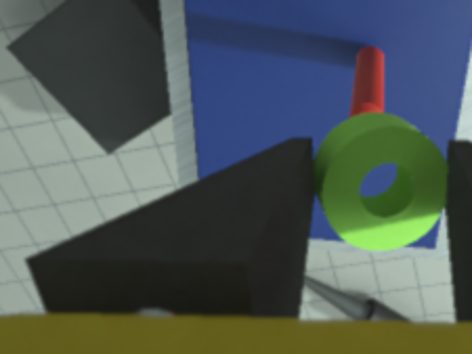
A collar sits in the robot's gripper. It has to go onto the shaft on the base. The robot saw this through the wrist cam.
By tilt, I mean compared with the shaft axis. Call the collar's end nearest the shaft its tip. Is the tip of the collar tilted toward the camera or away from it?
away
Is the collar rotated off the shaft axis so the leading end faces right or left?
Left
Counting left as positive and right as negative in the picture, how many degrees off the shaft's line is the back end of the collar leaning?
-16°
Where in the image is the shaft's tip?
(366, 121)
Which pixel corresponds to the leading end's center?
(371, 171)
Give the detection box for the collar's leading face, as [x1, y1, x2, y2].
[311, 112, 428, 226]
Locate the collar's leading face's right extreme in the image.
(428, 169)
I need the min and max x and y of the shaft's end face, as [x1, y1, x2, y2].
[355, 111, 377, 131]
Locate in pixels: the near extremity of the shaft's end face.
(366, 111)
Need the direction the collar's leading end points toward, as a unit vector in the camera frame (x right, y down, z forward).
[-0.26, -0.35, 0.90]
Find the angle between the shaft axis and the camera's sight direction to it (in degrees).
25°
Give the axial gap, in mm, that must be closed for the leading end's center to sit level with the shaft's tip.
20.6 mm
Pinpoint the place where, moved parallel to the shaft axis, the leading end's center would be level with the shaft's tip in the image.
(373, 120)
